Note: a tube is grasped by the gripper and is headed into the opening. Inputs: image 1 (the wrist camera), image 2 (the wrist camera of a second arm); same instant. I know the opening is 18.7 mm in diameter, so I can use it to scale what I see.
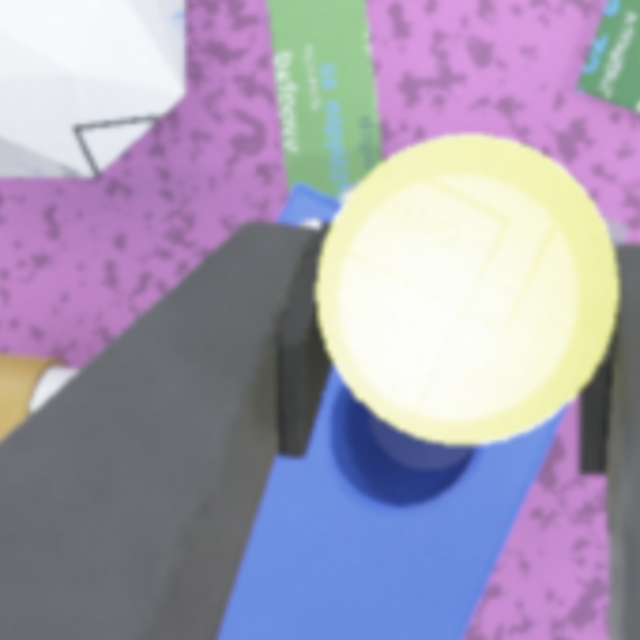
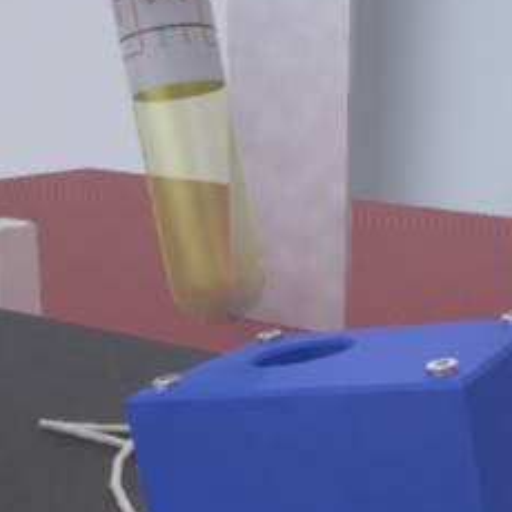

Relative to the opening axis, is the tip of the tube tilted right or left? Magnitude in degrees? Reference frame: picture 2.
0°
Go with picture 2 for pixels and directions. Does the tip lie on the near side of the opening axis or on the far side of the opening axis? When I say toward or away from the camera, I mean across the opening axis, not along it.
Far side
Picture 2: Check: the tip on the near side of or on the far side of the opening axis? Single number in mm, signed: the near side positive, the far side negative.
-7.8
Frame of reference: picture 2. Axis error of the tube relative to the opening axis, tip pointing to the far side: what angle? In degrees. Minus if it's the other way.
-5
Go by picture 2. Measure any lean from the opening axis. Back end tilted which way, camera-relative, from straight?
Away from the camera.
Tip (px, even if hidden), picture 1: (445, 309)
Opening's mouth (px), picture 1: (403, 427)
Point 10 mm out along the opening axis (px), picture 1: (394, 435)
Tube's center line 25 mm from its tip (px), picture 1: (449, 305)
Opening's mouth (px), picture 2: (302, 351)
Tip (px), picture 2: (226, 323)
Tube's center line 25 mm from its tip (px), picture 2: (200, 194)
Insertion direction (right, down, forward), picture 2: [0.16, 0.98, 0.15]
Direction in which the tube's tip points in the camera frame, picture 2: [0.19, 0.98, 0.06]
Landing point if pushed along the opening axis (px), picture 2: (233, 357)
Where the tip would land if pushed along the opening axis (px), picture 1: (449, 308)
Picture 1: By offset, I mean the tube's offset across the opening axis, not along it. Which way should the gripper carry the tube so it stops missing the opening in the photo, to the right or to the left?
It should carry it to the left.
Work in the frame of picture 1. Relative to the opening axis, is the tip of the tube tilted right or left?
Left
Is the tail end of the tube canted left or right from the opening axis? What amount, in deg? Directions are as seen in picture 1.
5° right
